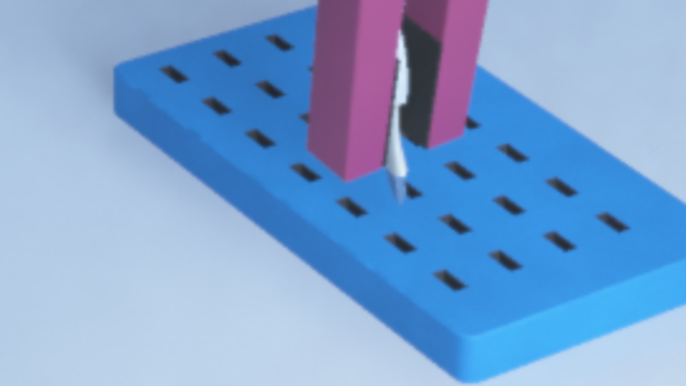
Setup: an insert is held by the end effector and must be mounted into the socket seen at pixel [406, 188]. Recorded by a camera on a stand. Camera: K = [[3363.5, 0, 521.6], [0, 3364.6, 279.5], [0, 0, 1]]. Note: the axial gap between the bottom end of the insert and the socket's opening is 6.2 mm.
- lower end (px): [398, 200]
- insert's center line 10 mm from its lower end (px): [392, 153]
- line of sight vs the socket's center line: 60°
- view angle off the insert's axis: 55°
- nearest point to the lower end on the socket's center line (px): [407, 158]
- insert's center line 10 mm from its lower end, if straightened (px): [400, 150]
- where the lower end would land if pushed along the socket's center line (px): [397, 231]
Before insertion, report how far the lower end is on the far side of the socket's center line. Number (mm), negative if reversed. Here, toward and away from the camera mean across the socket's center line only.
-15.0
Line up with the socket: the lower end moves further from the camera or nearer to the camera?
further
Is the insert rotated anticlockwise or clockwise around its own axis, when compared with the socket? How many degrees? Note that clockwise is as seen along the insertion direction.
Hard to tell from this view: probably between 37° clockwise and 1° clockwise. I'd look again from closer, or from another side.
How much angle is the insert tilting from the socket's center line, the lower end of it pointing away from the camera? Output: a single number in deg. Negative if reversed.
5
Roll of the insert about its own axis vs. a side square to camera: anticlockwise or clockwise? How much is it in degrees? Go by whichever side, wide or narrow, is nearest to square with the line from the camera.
Hard to tell from this view: somewhere between 0° and 37° anticlockwise. A closer look or another angle would help.
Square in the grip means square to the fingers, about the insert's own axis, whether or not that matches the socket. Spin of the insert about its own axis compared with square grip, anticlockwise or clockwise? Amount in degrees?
Unclear from this view: somewhere between 31° clockwise and 6° anticlockwise. A closer look or another angle would help.
